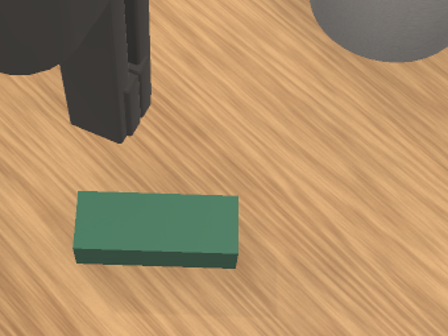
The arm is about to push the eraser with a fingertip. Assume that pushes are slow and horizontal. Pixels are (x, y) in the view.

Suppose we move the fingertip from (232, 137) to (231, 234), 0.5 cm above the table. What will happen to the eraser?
It slides, and turns clockwise by about 35° (seen from above).
